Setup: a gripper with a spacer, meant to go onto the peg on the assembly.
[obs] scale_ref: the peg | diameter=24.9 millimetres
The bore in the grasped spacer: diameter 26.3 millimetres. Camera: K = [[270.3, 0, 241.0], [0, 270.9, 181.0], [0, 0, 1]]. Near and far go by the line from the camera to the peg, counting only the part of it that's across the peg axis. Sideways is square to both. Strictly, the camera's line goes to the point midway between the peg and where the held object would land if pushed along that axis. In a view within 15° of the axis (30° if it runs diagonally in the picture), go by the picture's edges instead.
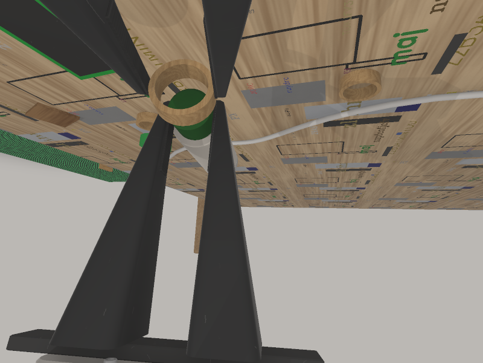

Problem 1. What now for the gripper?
Tilt the spacer's rear end 8 degrees left and 3 degrees to the near side, pivoting on its leading end. Move the spacer 0.11 cm left and 0.18 cm to the near side. Then slide it straight on.
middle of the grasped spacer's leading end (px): (185, 98)
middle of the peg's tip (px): (188, 107)
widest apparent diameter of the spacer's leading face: 62 px
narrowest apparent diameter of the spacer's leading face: 52 px
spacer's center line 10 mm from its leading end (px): (181, 86)
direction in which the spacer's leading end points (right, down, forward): [0.00, 0.31, 0.95]
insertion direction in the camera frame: [0.09, 0.20, 0.97]
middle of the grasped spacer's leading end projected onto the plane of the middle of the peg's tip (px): (188, 103)
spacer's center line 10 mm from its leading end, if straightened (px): (179, 88)
